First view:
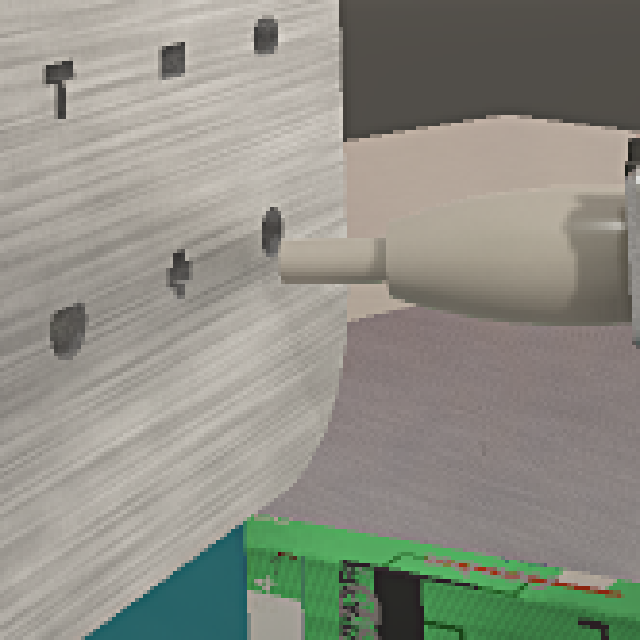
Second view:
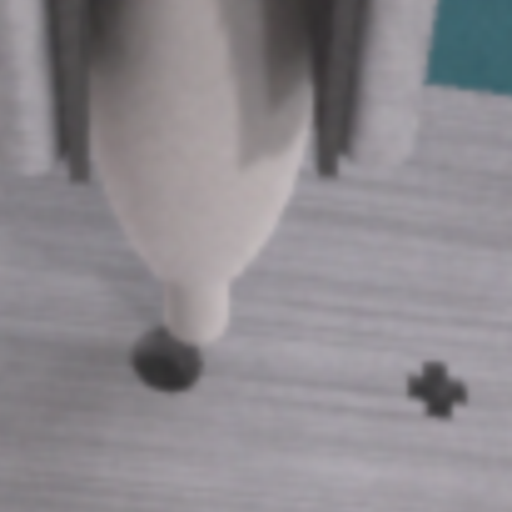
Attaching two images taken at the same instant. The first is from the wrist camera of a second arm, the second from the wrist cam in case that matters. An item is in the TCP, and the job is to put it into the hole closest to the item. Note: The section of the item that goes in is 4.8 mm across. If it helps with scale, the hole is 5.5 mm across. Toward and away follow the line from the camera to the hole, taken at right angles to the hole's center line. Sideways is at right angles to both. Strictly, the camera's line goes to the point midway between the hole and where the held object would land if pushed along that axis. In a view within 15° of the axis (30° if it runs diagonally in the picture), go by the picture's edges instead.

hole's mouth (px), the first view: x=272, y=232
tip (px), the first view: x=283, y=261
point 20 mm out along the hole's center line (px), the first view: x=445, y=244
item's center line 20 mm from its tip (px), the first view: x=469, y=257
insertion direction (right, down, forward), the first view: [-0.90, 0.01, 0.44]
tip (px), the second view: x=196, y=317
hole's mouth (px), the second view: x=167, y=359
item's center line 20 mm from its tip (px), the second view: x=197, y=176
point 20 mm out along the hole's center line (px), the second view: x=239, y=218
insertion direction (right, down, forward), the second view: [-0.26, 0.56, 0.79]
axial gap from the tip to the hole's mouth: 2.1 mm
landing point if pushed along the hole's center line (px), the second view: x=189, y=330
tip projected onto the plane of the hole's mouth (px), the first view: x=265, y=260

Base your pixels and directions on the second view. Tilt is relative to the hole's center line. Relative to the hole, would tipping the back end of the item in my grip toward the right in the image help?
Yes

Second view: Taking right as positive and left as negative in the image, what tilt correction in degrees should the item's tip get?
-12°

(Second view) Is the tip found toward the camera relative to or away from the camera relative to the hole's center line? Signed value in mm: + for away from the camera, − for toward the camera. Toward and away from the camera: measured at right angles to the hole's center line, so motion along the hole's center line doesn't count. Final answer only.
3.2

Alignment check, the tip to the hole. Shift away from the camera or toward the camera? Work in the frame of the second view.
toward

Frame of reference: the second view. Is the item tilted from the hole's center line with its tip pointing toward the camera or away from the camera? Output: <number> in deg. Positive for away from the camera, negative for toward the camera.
8

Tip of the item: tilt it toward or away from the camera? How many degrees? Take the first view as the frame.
Away, 14°

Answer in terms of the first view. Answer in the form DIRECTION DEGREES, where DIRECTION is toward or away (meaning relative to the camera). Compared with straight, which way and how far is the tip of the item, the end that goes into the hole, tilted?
toward 14
